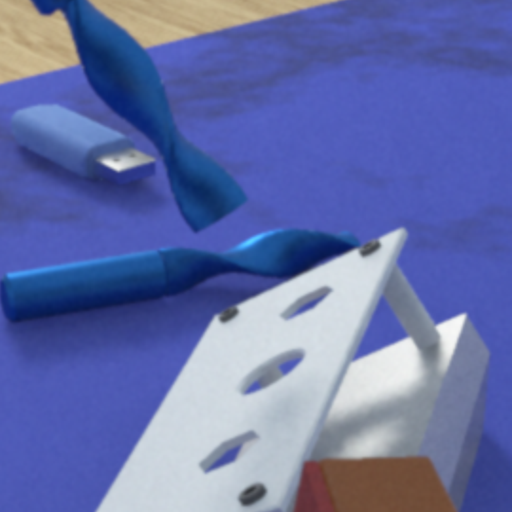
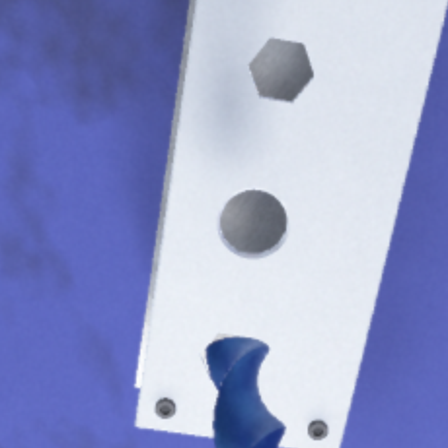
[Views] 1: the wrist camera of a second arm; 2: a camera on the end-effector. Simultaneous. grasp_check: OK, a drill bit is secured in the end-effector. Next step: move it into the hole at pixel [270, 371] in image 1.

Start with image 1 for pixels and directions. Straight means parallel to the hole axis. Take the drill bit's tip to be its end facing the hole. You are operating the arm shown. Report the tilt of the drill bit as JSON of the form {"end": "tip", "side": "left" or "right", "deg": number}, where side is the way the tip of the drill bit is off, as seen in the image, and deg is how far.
{"end": "tip", "side": "right", "deg": 2}
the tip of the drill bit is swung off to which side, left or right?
right
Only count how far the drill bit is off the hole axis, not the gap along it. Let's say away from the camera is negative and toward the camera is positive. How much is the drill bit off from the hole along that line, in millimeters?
-13 mm
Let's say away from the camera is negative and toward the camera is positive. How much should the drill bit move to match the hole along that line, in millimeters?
+13 mm
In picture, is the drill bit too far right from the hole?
Yes
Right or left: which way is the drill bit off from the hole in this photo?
It's off to the right.
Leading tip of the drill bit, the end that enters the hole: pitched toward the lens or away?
Toward the lens
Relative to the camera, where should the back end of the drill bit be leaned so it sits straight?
Toward the camera
